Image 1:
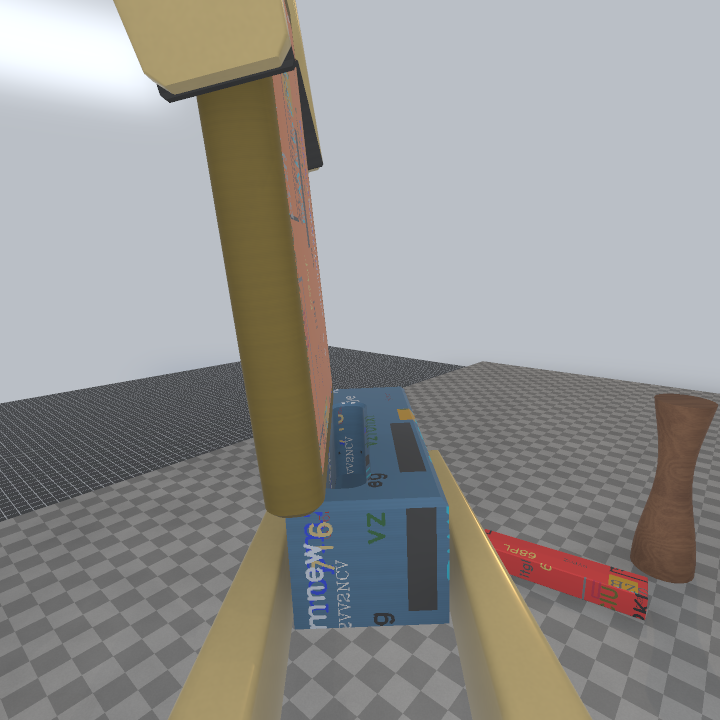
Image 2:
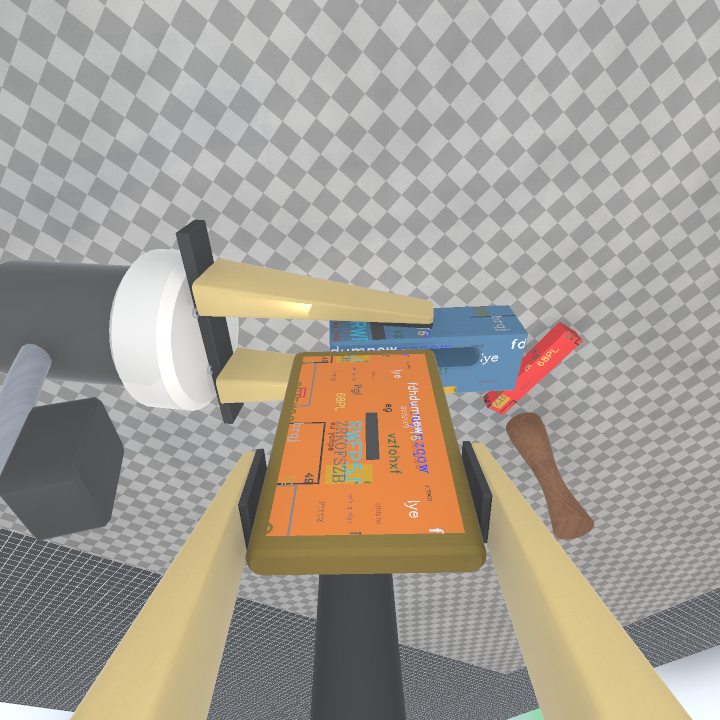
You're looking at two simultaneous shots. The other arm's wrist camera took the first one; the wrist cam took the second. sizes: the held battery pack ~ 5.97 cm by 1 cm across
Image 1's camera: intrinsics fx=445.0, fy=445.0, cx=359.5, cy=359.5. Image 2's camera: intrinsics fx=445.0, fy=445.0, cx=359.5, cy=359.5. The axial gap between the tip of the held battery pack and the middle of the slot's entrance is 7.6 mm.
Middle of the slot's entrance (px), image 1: (345, 434)
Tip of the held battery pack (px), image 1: (308, 441)
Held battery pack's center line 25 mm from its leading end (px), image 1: (294, 332)
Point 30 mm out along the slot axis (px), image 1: (340, 327)
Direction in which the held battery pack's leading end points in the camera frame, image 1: [0.09, 0.96, 0.26]
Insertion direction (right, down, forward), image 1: [0.04, 0.98, 0.20]
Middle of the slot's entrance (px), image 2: (414, 360)
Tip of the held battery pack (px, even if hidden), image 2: (364, 359)
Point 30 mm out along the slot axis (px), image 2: (426, 404)
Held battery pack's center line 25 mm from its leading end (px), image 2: (364, 394)
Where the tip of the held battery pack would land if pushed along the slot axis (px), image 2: (363, 349)
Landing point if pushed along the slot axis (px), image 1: (310, 472)
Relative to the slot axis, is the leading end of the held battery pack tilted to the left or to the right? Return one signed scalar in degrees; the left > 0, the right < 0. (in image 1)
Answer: -3
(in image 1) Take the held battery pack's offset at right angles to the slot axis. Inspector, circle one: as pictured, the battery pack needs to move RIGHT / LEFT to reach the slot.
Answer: Right
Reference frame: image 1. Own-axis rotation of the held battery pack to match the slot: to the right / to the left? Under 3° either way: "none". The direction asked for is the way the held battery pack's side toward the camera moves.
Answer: none
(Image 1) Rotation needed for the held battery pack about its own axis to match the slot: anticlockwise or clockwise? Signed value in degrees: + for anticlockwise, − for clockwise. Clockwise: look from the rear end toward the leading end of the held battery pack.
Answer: -1
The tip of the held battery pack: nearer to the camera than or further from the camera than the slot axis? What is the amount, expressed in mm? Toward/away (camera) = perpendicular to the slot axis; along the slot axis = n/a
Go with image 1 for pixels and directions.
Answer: 22 mm nearer
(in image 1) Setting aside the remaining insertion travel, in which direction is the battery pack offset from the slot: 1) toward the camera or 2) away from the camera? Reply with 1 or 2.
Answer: 1
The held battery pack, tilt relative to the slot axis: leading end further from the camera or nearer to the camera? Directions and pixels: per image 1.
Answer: Further
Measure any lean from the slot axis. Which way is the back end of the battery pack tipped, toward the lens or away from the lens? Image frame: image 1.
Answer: Toward the lens
